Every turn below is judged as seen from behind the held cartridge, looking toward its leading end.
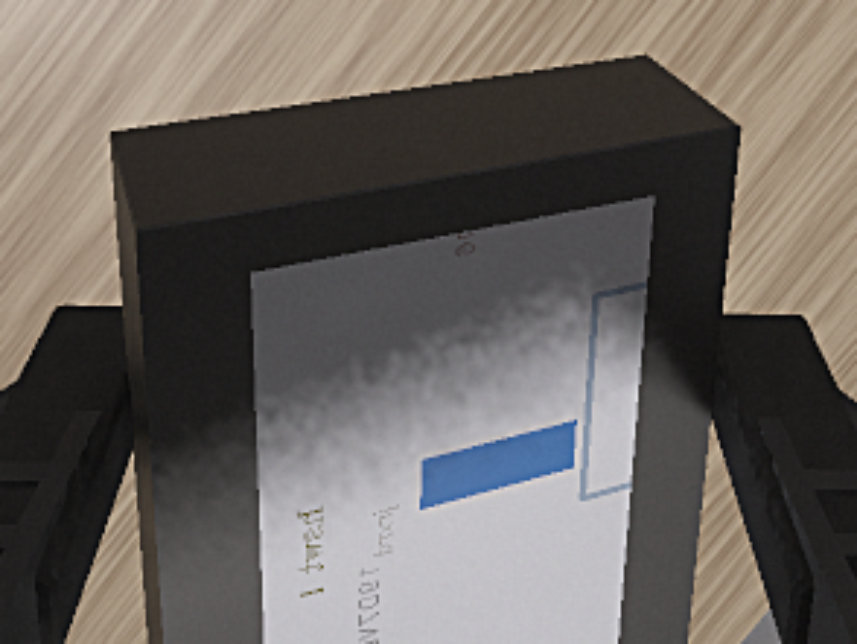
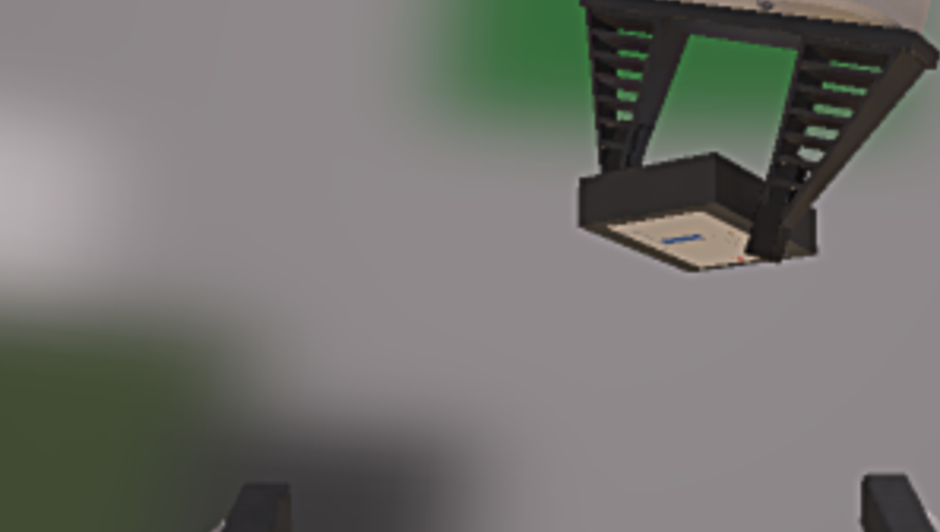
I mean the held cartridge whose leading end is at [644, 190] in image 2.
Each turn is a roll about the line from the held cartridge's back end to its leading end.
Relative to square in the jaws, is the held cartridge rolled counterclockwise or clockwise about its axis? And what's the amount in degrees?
21° clockwise
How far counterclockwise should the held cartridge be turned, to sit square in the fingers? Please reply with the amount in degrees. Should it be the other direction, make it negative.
21
